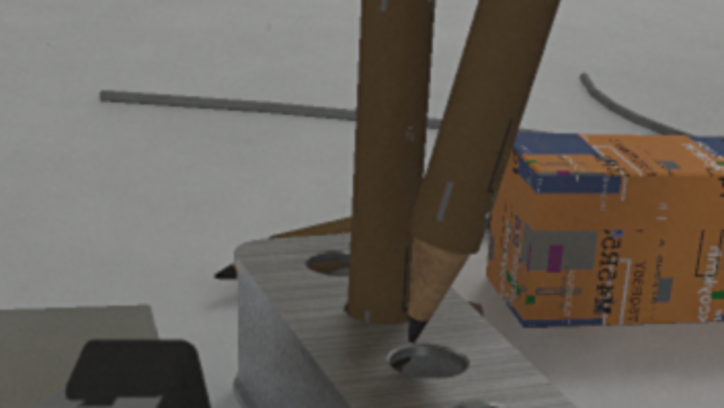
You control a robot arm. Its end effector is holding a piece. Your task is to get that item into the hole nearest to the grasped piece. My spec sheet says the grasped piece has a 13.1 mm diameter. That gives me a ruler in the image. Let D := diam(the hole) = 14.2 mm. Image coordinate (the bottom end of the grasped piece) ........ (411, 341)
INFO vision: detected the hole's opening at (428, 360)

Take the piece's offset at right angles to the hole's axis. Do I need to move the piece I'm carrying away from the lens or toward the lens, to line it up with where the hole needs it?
I need to move it toward the lens.
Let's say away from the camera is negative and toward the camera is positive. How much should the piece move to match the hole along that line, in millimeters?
+2.6 mm
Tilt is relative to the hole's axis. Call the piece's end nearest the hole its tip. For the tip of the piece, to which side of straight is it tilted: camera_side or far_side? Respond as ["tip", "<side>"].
["tip", "camera_side"]
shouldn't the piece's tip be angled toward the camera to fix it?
no
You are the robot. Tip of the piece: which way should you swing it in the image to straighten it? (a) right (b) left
a
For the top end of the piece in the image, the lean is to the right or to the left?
right
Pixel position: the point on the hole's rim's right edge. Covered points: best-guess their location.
(467, 363)
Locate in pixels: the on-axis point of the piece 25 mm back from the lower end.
(451, 215)
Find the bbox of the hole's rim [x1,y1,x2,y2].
[389, 344, 467, 377]
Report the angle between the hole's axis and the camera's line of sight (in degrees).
65
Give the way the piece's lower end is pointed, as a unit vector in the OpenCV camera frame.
[-0.33, 0.89, 0.33]
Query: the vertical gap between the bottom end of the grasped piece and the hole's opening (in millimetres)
2.4
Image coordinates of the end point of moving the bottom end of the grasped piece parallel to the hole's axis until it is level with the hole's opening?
(410, 353)
